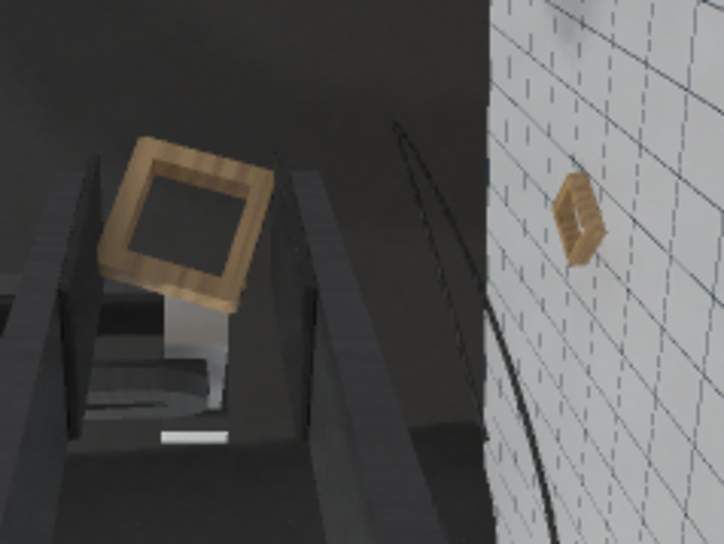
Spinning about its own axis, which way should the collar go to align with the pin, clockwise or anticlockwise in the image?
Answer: It should go anticlockwise.

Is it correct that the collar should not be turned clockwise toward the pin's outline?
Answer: Yes

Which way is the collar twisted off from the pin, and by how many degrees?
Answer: Clockwise, 17.7°

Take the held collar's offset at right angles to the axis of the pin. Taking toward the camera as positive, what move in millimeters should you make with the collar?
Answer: 5.8 mm

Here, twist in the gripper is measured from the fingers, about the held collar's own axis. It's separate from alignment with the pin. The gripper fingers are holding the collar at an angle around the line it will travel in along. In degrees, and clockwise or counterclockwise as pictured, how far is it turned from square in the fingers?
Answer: 17.7 degrees, clockwise

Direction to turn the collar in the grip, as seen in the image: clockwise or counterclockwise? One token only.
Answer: counterclockwise

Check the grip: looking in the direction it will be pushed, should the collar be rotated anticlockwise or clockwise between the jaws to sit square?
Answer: It should be rotated anticlockwise between the jaws.

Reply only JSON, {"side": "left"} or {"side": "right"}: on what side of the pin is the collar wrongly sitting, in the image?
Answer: {"side": "left"}

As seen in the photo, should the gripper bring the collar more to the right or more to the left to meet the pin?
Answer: It should bring it more to the right.
